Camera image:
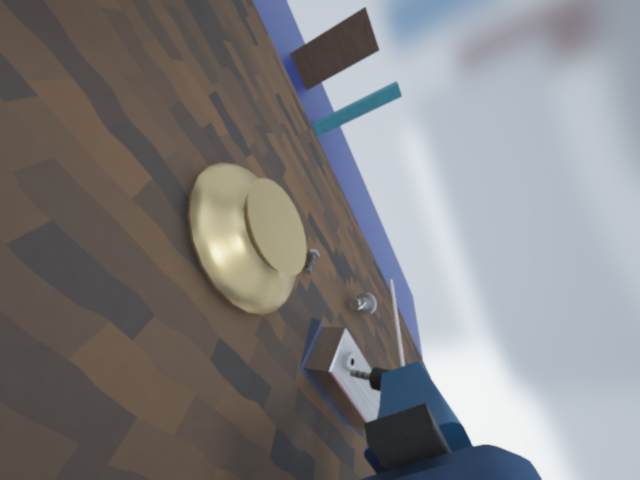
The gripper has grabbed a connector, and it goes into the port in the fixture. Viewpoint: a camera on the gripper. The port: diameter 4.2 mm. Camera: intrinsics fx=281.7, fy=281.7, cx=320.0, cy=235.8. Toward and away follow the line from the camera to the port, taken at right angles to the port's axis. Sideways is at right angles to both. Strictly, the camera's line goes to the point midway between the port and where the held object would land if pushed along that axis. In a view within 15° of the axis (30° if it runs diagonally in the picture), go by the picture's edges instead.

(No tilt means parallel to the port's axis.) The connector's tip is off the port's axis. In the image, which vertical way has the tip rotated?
Up

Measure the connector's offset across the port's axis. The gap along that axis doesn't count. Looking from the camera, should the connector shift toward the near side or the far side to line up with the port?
Far side

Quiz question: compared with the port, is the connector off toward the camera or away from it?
Toward it

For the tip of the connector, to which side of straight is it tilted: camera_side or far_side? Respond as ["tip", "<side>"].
["tip", "far_side"]

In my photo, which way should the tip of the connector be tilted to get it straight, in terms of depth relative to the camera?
Toward the camera

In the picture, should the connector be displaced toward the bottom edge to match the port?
No

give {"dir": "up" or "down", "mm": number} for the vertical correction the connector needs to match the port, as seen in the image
{"dir": "up", "mm": 5}

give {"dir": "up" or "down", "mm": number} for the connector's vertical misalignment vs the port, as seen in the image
{"dir": "down", "mm": 5}
